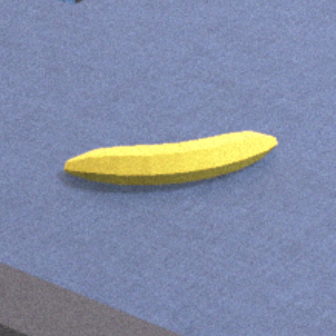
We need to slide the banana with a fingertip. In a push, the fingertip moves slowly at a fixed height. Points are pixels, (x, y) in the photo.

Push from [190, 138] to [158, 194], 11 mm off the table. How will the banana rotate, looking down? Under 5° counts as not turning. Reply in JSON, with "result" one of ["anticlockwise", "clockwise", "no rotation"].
{"result": "clockwise"}
